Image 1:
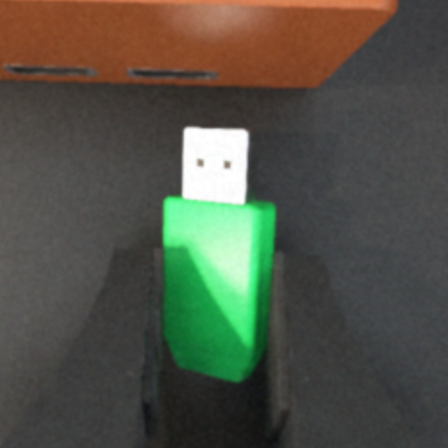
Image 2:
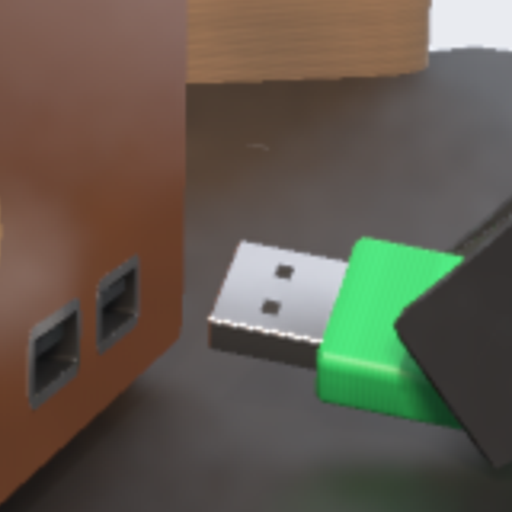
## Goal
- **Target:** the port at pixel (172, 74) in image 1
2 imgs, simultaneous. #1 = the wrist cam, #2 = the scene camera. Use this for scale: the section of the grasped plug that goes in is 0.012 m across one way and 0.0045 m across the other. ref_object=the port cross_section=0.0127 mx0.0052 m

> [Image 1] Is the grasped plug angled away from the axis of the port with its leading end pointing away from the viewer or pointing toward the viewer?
Toward

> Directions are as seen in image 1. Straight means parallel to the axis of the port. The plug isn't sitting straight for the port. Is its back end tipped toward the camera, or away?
Away

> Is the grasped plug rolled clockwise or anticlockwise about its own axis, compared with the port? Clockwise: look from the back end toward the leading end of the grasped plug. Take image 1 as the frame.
Anticlockwise

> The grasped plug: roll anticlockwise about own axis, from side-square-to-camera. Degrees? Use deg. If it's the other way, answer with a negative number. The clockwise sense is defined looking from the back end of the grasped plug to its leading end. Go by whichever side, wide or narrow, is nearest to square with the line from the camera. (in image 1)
30.1

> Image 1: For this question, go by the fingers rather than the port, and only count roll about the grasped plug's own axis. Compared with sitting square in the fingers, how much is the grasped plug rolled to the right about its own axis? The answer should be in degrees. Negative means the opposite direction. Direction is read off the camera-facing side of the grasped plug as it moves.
-31.7
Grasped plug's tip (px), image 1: x=221, y=128
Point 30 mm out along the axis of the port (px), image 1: x=167, y=254
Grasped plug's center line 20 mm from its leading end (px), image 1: x=217, y=246
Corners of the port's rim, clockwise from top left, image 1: x=132, y=70, x=210, y=72, x=210, y=78, x=135, y=76
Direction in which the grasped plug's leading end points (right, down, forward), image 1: [0.03, -0.98, -0.22]
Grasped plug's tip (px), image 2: x=223, y=294
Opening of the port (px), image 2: x=118, y=303
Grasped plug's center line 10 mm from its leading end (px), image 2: x=317, y=313
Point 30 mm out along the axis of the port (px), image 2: x=415, y=326
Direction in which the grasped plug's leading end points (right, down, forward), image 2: [-0.98, -0.20, 0.05]
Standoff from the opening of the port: 8.7 mm
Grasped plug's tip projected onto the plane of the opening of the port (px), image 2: x=141, y=287
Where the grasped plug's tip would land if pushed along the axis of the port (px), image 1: x=223, y=75

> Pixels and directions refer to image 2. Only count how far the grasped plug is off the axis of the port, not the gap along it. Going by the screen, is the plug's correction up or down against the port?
The correction is down on the screen.

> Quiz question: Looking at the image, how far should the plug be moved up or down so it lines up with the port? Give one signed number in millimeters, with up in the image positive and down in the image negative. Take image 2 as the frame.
-1.8 mm
